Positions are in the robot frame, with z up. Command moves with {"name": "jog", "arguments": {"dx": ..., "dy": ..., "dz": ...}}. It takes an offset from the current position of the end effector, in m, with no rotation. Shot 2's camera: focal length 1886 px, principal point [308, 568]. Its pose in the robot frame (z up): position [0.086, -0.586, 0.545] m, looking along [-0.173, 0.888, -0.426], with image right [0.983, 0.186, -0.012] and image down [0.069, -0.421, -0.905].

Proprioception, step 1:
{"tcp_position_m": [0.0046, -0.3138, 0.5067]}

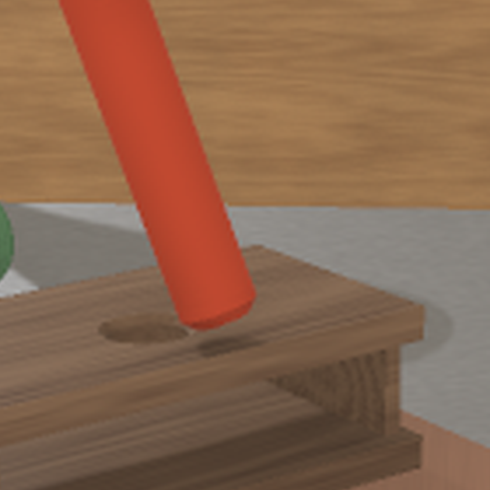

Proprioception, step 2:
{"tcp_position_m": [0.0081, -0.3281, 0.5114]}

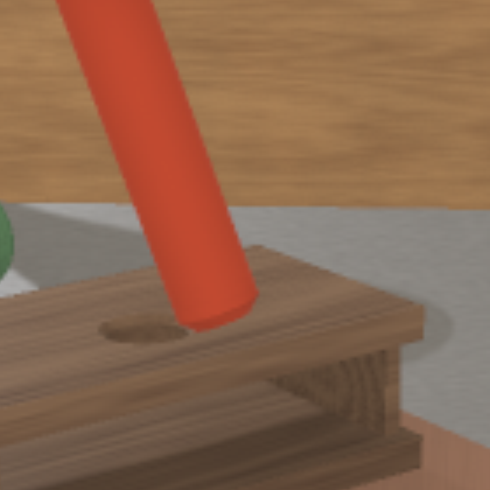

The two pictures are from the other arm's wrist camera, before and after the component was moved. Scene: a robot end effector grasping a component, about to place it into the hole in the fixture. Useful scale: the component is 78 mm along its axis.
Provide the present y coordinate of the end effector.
-0.3281 m
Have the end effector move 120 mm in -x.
{"name": "jog", "arguments": {"dx": -0.1200, "dy": 0.0000, "dz": 0.0000}}
